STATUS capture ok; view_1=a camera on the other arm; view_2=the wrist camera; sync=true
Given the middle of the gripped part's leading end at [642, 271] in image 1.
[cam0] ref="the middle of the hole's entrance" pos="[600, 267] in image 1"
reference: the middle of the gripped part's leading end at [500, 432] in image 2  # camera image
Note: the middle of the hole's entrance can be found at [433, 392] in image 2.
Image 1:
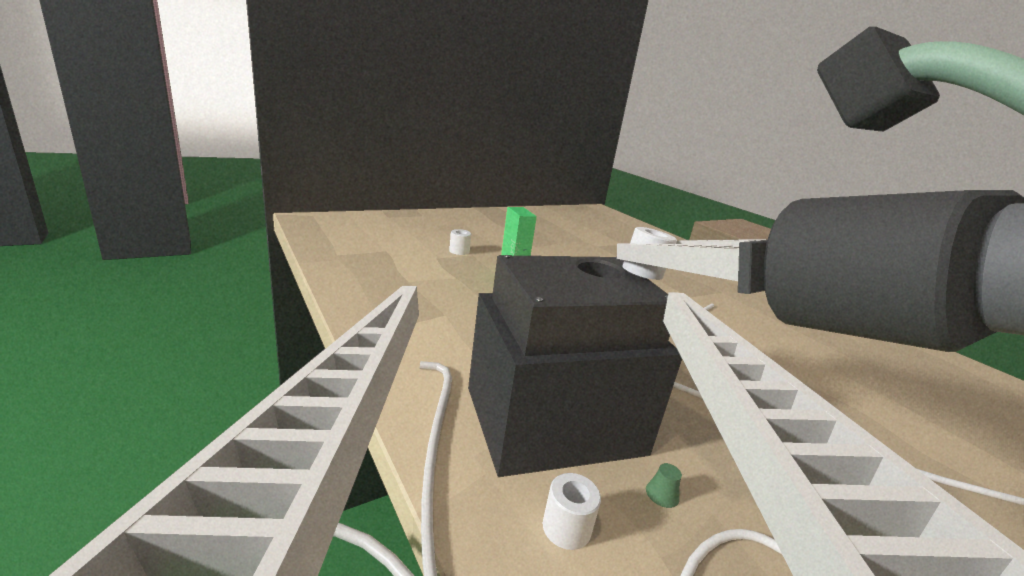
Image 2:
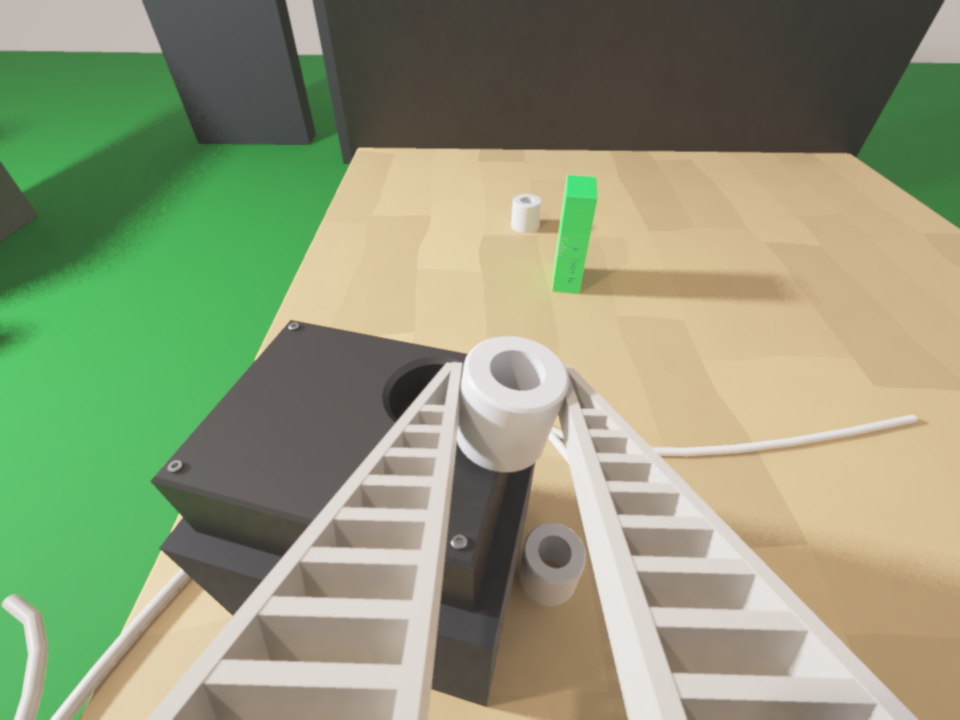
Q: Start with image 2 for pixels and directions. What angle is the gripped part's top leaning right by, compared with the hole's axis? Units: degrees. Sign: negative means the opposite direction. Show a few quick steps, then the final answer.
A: Lower end at [500, 432]
20 mm back along its center line: [511, 390]
If it were straight, that would be at [503, 390]
The difference has a component of 8.1 px right
At about 3.45 px/mm, that's 8.1 / 3.45 = 2.3 mm
Its top leans asin(2.3 / 20) = 7° that way, so its lower end points left
Final answer: 7
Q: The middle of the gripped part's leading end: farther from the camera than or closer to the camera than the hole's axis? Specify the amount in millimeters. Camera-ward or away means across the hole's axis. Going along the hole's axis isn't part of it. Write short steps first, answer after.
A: Image 2: lower end at [500, 432], hole at [433, 392]
Image 1: lower end at [642, 271], hole at [600, 267]
Let g be the gap along the axis, d the offset away from image 2's camera, and s the offset to the right in image 2
s ≈ 22.2 mm
In image 2 it looks -14.6 mm out along the axis: 0.67 g + 0.74 d - 0.07 s = -14.6
In image 1 it looks 3.6 mm out along the axis: 0.94 g + 0.23 d + 0.25 s = 3.6
Solving: g = 2.9 mm, d = -20.2 mm
Final answer: closer, 20.2 mm
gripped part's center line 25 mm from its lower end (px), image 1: [654, 238]
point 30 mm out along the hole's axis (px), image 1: [609, 228]
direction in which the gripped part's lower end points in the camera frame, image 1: [-0.23, 0.91, 0.34]
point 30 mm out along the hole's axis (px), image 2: [428, 327]
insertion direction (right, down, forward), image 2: [-0.01, 0.71, 0.70]
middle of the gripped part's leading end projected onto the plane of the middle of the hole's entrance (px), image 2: [500, 437]
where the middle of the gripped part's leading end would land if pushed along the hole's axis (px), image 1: [641, 275]
